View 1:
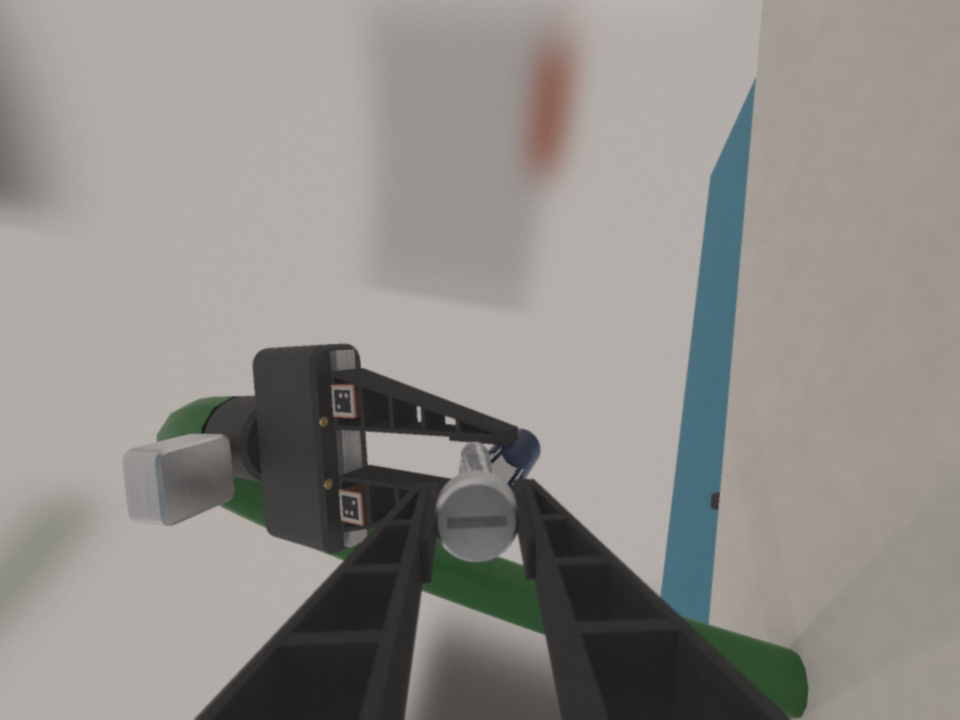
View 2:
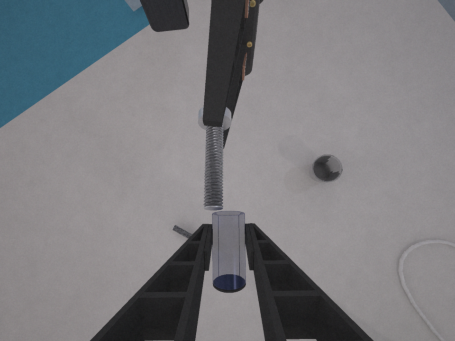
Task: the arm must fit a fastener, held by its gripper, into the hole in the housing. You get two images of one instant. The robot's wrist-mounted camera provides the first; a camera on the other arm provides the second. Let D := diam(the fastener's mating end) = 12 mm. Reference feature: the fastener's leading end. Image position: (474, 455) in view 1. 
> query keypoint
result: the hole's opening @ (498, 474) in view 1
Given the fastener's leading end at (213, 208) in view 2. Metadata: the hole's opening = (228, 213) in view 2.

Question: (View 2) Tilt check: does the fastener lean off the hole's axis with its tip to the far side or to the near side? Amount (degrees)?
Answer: near side, 18.3°
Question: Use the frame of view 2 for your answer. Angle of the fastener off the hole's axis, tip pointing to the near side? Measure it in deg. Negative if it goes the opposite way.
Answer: 18.3
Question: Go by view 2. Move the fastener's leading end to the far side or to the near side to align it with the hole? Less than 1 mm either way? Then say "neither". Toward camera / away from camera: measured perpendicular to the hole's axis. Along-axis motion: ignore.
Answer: far side
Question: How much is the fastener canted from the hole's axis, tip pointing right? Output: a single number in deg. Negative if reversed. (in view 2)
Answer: -0.9
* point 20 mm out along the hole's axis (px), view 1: (484, 490)
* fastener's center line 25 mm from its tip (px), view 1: (475, 474)
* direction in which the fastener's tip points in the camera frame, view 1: [-0.02, -0.06, 1.00]
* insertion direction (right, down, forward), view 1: [0.30, -0.07, 0.95]
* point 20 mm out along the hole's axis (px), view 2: (228, 181)
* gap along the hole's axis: 4.0 mm
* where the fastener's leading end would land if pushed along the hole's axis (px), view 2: (213, 215)
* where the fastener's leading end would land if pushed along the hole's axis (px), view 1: (477, 453)
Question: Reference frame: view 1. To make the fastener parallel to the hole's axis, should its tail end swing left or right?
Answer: left
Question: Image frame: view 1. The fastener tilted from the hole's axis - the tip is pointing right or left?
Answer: left
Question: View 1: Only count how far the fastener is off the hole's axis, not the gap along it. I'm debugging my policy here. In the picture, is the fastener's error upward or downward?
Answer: Upward
